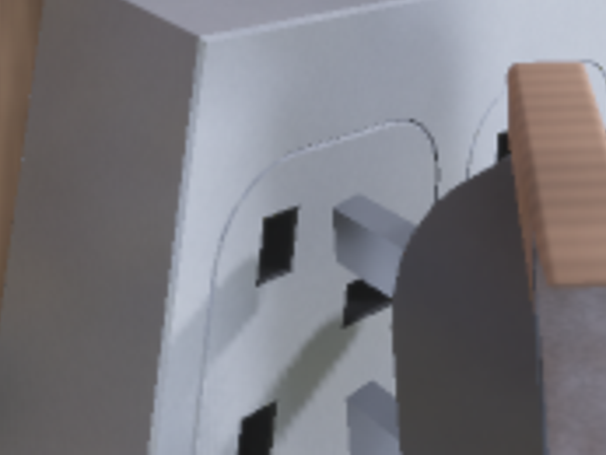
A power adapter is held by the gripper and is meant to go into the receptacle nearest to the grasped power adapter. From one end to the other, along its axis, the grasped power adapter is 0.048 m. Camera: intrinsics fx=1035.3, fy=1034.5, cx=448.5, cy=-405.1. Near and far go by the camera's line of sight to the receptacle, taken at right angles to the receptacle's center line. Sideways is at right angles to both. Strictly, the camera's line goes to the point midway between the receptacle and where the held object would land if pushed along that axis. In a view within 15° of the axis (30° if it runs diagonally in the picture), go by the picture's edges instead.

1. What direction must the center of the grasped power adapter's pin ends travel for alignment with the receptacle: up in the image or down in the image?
down
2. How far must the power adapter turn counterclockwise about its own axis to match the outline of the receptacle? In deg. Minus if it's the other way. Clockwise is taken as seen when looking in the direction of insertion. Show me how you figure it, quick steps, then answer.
Across its tip, its midline runs from (403, 166) to (419, 395)
Matched to the receptacle, that would run from (418, 160) to (404, 405)
So it's rolled about 10° counterclockwise
Answer: -10
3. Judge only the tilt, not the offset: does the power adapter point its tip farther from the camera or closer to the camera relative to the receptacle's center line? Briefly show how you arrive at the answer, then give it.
Tip at (411, 280)
20 mm back along its center line: (529, 353)
If it were straight, that would be at (538, 359)
The difference has a component of 10.2 px closer to the camera
At about 4.84 px/mm, that's 10.2 / 4.84 = 2.1 mm
Its back end leans asin(2.1 / 20) = 6° that way, so its tip points farther from the camera
Answer: farther
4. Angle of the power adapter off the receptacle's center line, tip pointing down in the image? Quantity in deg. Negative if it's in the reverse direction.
0
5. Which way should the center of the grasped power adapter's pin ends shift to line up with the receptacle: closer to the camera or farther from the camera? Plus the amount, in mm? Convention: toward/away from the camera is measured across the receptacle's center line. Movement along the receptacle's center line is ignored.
2.8 mm closer
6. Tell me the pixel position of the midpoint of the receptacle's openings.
(327, 315)
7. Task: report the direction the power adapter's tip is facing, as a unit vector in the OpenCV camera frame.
[-0.68, 0.08, 0.73]
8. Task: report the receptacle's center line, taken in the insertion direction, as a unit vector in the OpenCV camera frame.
[-0.74, 0.00, 0.68]
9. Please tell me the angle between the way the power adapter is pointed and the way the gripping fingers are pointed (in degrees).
42
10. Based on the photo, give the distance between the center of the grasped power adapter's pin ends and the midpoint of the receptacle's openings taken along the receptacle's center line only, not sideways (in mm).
7.2
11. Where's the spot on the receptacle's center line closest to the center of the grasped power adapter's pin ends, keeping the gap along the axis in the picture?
(367, 343)
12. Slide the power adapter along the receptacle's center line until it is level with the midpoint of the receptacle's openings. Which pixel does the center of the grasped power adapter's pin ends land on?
(372, 256)
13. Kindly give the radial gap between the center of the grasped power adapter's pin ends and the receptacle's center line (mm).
8.5
